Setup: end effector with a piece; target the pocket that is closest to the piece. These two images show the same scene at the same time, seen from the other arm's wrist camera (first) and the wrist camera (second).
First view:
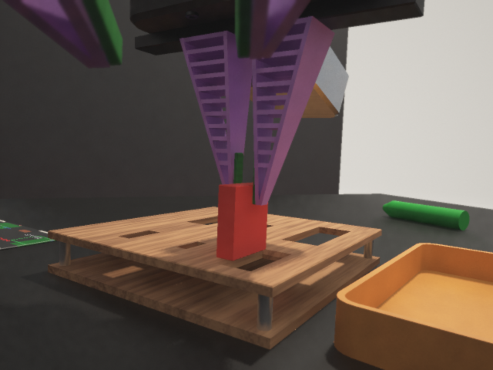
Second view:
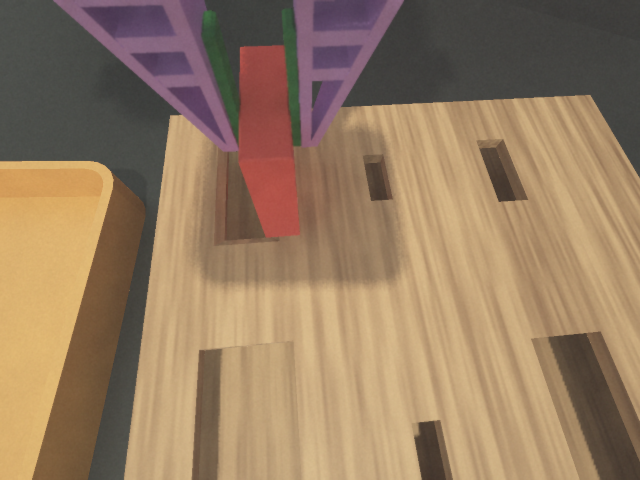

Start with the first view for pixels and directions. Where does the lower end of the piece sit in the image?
(242, 253)
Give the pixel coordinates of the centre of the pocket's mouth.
(256, 258)
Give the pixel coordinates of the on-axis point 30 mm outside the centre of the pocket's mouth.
(259, 181)
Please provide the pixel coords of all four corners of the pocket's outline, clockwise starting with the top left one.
(223, 263), (262, 249), (285, 254), (249, 269)
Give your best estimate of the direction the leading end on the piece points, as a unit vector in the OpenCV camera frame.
[-0.04, 1.00, 0.08]
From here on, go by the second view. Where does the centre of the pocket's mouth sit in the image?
(246, 185)
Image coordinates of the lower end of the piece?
(280, 191)
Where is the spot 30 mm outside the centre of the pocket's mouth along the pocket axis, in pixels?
(207, 78)
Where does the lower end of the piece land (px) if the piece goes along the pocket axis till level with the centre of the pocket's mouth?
(280, 191)
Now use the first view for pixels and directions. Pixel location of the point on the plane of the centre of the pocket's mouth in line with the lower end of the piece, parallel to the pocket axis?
(242, 253)
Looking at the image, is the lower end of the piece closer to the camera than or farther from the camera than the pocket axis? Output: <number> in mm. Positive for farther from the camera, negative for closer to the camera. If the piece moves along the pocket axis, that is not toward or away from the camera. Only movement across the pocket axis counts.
+6.7
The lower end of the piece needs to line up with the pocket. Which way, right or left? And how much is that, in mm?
5.7 mm right
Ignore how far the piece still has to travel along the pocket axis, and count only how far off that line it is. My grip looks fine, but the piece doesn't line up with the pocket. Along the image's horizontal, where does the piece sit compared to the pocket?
To the left of it.
